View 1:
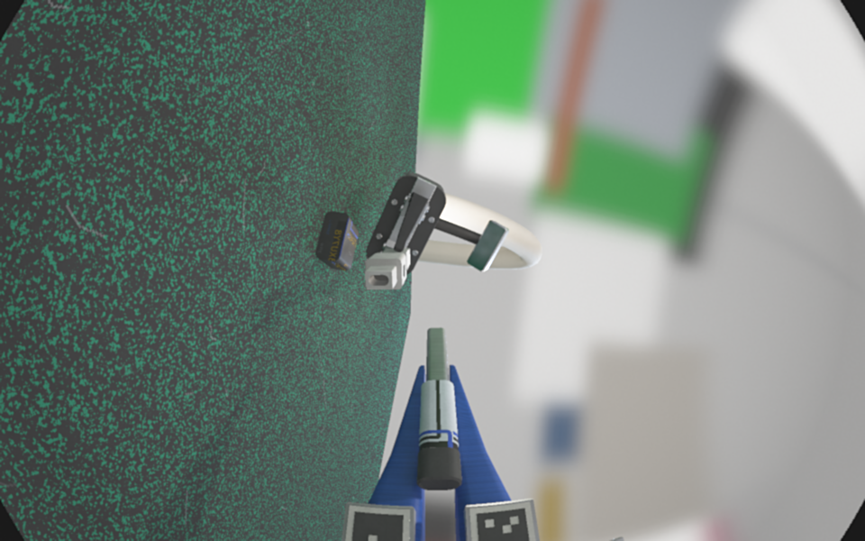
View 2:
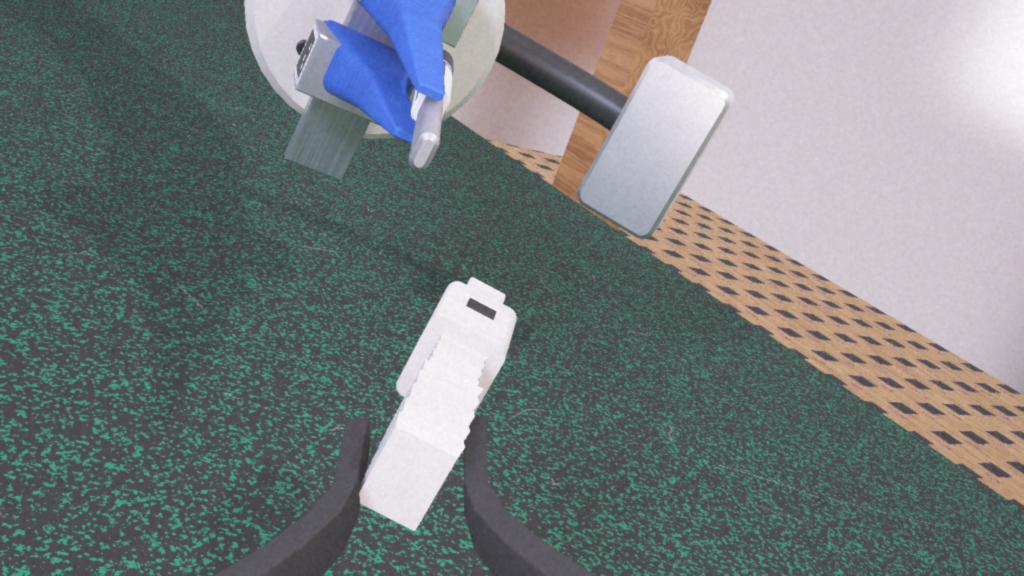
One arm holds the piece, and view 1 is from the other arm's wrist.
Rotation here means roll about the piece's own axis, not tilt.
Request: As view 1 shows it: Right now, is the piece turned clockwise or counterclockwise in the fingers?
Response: counterclockwise
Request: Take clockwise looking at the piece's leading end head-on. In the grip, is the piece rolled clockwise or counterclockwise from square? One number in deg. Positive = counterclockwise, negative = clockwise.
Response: 27
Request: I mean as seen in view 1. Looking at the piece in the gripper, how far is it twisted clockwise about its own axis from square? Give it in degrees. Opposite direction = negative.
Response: -27
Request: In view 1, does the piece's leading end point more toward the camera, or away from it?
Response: toward
